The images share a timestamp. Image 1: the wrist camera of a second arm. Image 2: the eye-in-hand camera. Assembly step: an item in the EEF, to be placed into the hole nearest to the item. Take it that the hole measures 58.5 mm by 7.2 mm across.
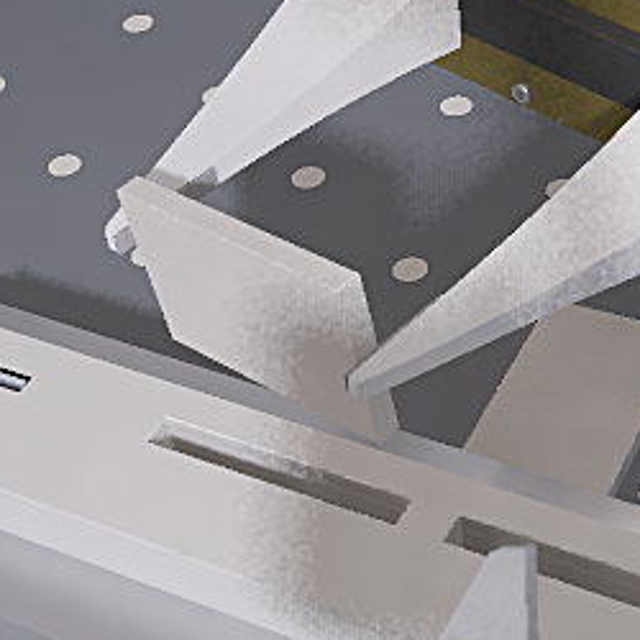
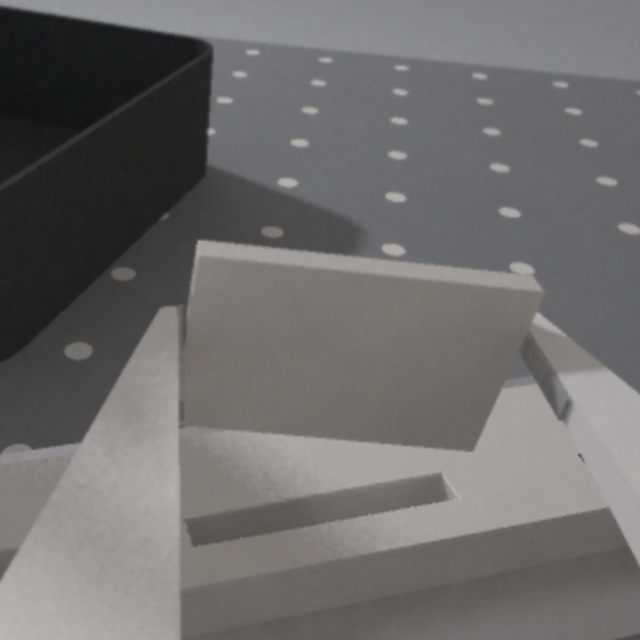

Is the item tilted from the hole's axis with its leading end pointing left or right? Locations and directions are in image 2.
Left
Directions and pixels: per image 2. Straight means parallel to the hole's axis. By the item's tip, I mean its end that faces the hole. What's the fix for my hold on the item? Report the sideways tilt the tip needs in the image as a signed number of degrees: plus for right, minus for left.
5°
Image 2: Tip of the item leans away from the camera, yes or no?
No
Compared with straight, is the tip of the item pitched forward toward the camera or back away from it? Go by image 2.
The tip is pitched forward toward the camera.
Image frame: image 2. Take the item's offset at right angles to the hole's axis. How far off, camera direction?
4.1 mm too close to the camera.
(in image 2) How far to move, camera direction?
4.1 mm away from the camera.
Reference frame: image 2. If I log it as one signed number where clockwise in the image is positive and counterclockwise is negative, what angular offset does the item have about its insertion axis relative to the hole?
14°
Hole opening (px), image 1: [276, 468]
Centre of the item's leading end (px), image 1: [281, 381]
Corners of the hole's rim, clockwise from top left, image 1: [165, 417], [411, 498], [394, 524], [146, 440]
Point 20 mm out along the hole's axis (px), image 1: [258, 399]
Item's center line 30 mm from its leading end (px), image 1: [240, 256]
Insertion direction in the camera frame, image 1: [0.05, 0.63, 0.77]
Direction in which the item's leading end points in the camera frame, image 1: [0.14, 0.66, 0.74]
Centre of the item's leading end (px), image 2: [322, 429]
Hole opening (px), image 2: [324, 507]
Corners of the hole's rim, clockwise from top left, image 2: [184, 517], [441, 473], [458, 497], [193, 545]
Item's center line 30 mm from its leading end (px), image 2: [362, 295]
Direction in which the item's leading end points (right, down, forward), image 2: [-0.12, 0.83, 0.55]
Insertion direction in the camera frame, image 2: [-0.03, 0.82, 0.57]
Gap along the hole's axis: 24.9 mm
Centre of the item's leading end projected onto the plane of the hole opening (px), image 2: [305, 518]
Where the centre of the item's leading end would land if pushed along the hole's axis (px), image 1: [302, 469]
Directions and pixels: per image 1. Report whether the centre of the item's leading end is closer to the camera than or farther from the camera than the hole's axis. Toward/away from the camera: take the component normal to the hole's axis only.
Closer
